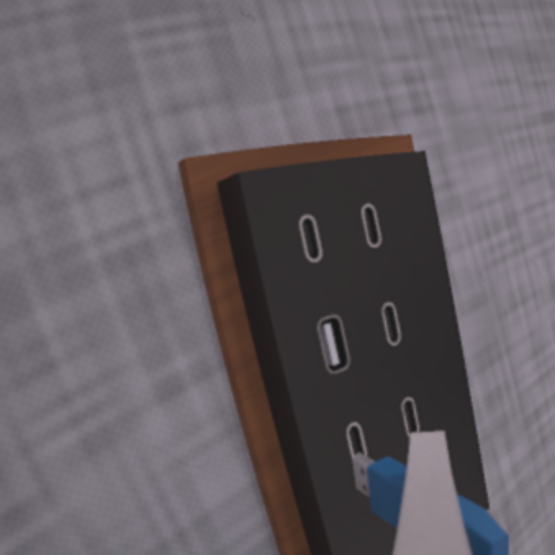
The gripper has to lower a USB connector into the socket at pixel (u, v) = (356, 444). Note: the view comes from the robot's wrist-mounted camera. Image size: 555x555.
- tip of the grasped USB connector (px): (359, 471)
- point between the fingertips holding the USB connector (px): (432, 500)
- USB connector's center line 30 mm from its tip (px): (462, 533)
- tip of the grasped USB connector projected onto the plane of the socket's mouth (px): (322, 463)

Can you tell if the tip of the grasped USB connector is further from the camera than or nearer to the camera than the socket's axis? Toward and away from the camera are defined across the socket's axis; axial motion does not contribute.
nearer

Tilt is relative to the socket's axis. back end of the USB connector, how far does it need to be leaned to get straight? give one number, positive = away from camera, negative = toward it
+1.9°

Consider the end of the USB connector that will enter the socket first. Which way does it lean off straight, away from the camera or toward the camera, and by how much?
Away from the camera, 1.9°

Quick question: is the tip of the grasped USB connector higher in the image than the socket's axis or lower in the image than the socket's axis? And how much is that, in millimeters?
lower, 5.4 mm

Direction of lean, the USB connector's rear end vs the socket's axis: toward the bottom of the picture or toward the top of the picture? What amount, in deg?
down, 12.8 degrees
